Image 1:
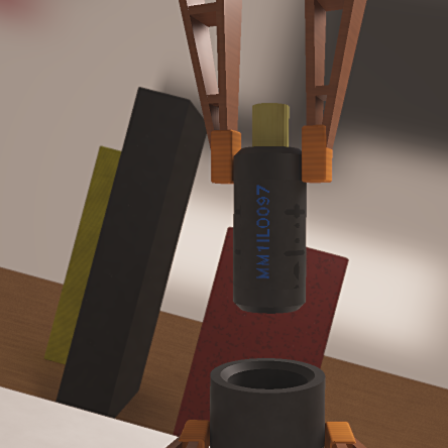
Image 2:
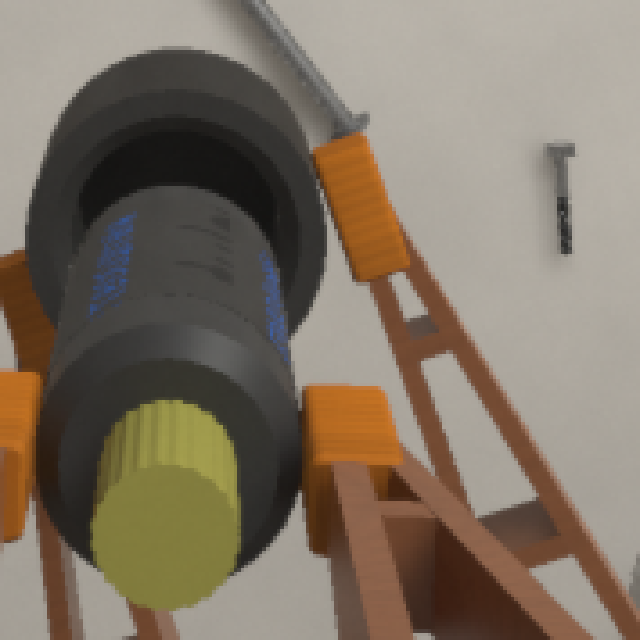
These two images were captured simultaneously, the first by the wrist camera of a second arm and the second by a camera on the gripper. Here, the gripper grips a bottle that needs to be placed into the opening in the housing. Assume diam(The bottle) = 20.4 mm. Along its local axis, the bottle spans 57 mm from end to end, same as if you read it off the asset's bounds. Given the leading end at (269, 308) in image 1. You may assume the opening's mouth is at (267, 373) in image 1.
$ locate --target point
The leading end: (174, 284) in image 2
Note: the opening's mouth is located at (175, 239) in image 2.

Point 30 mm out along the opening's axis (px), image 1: (268, 267)
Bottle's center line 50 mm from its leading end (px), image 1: (270, 129)
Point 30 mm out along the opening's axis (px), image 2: (172, 332)
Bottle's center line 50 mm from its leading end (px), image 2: (166, 497)
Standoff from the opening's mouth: 18.5 mm
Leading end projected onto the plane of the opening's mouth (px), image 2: (176, 231)
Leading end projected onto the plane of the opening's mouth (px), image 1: (268, 372)
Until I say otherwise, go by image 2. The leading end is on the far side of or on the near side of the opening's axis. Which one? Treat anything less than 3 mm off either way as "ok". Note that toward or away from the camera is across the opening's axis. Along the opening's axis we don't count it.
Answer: ok
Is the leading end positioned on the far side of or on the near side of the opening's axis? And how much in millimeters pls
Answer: Near side, 0.9 mm
